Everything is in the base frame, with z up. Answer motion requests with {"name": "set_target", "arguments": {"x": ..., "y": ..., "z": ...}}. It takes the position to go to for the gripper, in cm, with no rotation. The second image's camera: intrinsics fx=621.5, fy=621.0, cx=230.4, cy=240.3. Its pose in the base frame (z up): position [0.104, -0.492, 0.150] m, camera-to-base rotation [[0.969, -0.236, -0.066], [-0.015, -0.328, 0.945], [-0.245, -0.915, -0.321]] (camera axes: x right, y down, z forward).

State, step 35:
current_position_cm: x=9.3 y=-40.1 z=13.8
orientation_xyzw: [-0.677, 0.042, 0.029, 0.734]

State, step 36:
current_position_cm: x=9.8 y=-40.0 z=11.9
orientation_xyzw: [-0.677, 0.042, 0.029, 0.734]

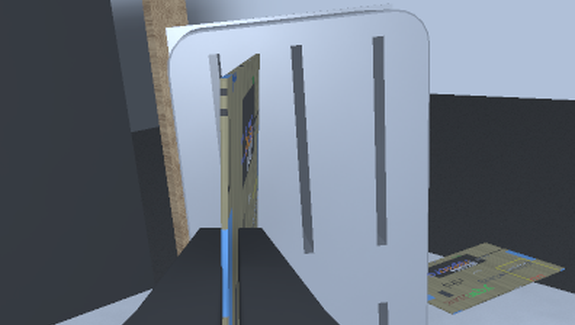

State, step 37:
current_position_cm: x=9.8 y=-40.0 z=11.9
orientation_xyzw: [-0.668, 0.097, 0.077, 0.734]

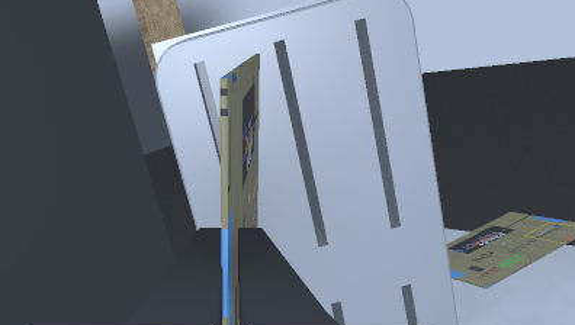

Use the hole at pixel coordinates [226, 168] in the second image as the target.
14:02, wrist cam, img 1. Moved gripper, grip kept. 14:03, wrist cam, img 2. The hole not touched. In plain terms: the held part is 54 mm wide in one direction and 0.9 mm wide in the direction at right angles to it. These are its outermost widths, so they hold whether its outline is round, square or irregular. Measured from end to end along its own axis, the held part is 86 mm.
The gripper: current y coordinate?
-40.0
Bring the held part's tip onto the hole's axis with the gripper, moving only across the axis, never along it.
{"name": "set_target", "arguments": {"x": 9.0, "y": -40.0, "z": 11.9}}
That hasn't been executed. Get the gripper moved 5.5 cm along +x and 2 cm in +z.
{"name": "set_target", "arguments": {"x": 15.3, "y": -40.0, "z": 13.9}}
